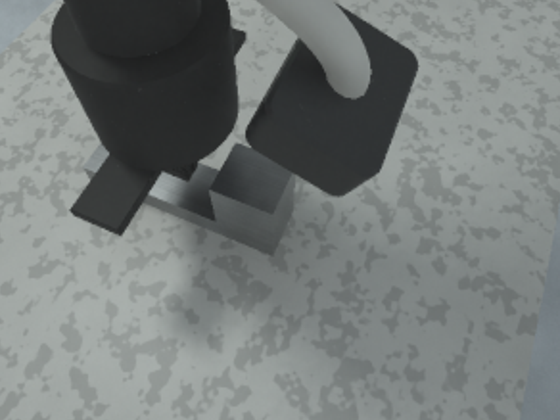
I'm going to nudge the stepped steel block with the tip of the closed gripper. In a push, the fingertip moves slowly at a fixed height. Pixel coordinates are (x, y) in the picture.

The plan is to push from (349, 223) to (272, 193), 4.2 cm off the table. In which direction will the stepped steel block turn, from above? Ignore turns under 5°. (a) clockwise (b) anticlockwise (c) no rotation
c
